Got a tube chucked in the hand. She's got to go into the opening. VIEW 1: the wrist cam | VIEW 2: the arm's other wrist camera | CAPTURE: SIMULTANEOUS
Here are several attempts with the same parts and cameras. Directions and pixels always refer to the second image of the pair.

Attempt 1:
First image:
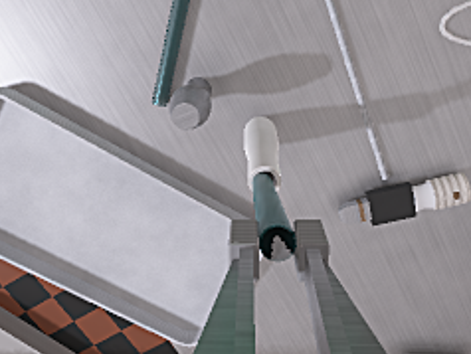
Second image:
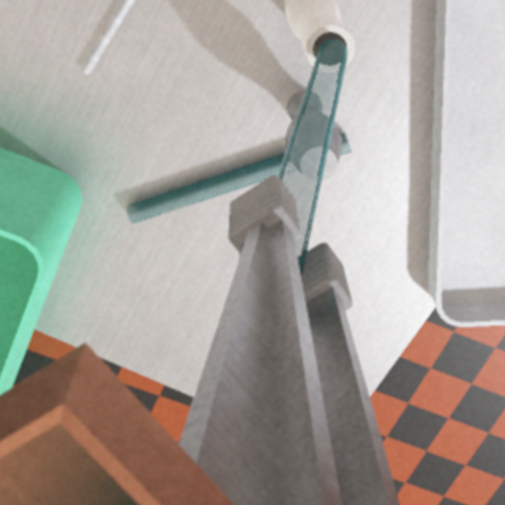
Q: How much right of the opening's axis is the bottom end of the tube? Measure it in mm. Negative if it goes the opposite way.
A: 1.0
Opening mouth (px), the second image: (330, 48)
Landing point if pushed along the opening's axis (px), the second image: (332, 52)

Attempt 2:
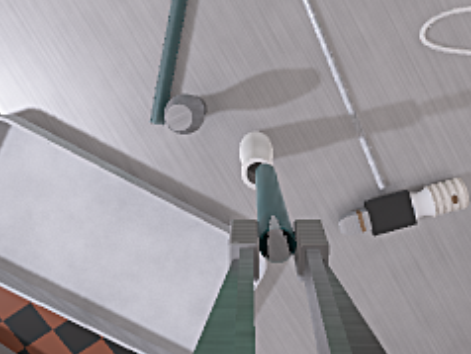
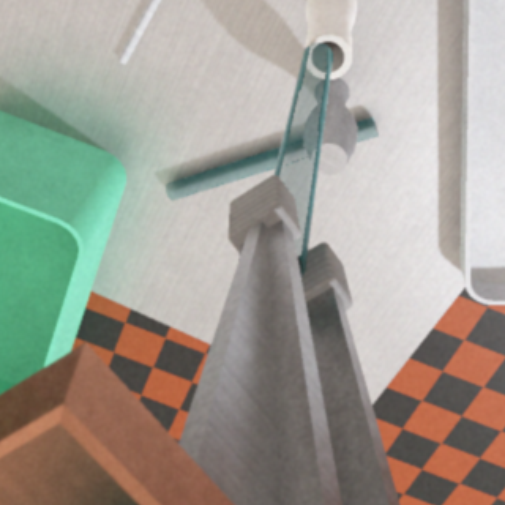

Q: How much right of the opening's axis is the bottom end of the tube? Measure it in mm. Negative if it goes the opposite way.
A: -3.5
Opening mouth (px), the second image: (327, 57)
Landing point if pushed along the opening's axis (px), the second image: (318, 50)
